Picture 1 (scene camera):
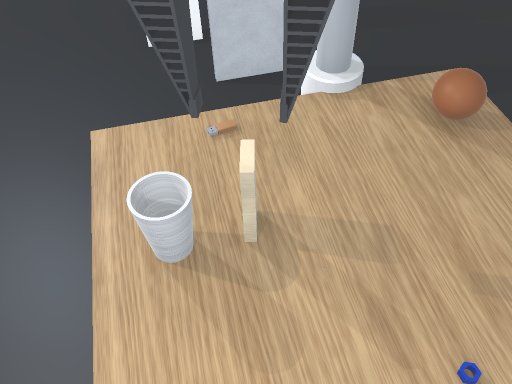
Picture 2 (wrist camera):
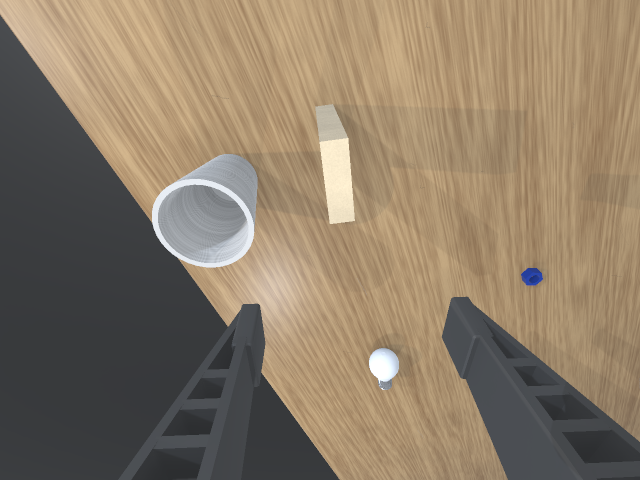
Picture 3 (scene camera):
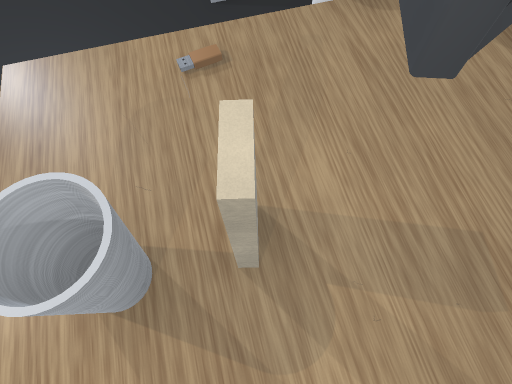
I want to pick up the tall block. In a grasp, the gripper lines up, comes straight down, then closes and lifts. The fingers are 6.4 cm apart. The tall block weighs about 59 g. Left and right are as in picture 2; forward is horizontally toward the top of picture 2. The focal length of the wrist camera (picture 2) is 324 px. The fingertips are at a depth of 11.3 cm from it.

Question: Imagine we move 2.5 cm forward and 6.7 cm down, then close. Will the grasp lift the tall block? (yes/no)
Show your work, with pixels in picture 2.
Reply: Open fingertips: (274, 187) and (405, 183)
Their height above the table: 11.4 cm
Way in: clear.
Between the pads: nothing. They close 0.4 cm short of it.
Answer: no

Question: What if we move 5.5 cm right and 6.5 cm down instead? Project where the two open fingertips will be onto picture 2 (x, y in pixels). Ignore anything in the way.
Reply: (382, 231) and (503, 228)

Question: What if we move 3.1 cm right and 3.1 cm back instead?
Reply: (346, 379) and (505, 373)

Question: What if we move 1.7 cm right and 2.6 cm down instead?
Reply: (310, 277) and (461, 272)

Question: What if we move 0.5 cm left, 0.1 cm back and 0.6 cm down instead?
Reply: (251, 314) and (425, 308)

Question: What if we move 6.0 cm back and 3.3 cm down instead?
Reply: (280, 362) and (400, 358)

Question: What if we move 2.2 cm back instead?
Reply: (268, 366) and (434, 360)

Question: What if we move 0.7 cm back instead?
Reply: (264, 338) and (441, 331)
